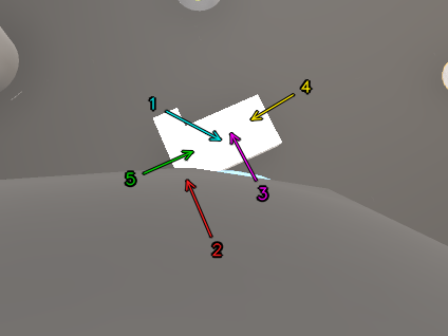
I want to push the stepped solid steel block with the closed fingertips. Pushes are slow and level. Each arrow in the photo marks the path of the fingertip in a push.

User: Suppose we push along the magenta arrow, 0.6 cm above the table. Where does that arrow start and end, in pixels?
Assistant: From (256, 180) to (231, 133)

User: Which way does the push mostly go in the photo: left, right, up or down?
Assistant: up

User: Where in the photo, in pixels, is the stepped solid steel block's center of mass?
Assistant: (207, 144)

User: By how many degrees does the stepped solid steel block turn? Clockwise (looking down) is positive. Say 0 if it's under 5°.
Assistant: -38
